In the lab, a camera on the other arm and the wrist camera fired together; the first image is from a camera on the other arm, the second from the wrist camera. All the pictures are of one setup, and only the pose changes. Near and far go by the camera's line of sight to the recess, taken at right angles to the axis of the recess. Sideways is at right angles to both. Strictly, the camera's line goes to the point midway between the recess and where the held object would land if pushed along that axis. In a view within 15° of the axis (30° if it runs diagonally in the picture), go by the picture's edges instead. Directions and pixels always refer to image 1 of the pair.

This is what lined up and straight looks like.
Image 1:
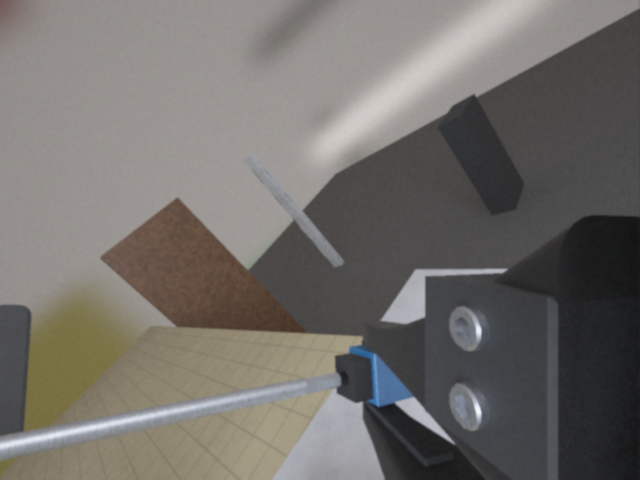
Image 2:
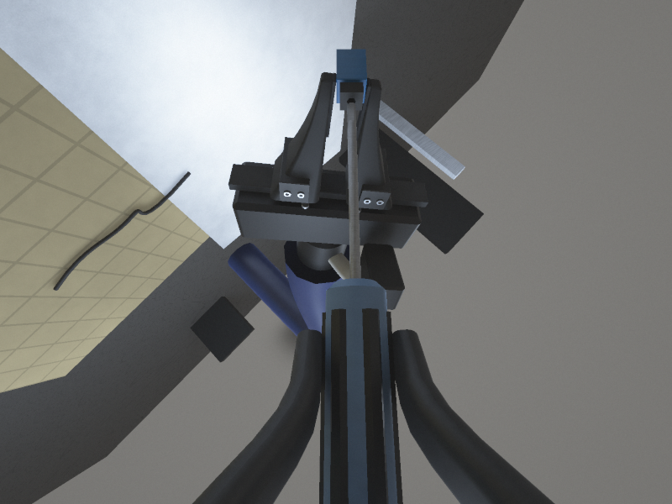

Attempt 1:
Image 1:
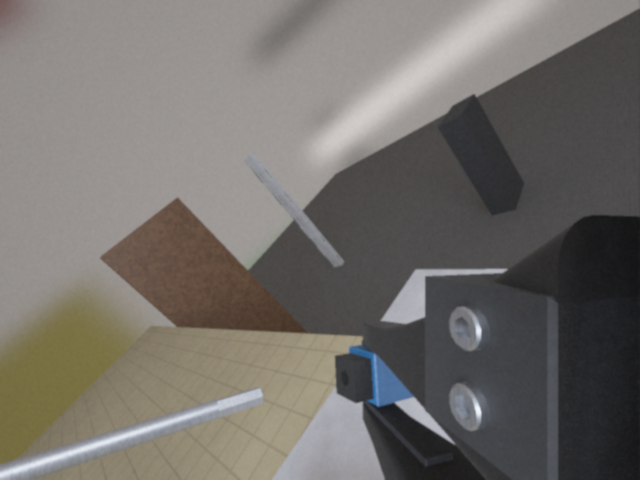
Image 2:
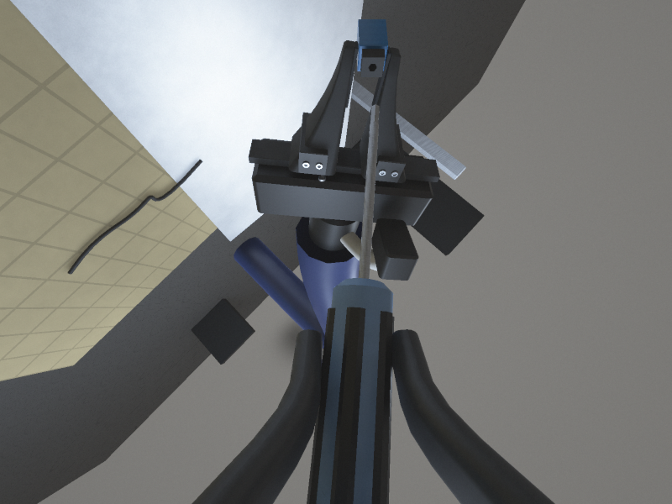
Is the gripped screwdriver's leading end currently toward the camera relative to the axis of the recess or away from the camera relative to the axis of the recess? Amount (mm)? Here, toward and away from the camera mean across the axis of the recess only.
toward, 1 mm
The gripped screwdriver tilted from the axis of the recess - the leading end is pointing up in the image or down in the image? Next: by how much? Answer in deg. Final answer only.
up, 6°
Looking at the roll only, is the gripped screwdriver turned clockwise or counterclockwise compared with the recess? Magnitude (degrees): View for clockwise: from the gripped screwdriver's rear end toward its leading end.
clockwise, 23°
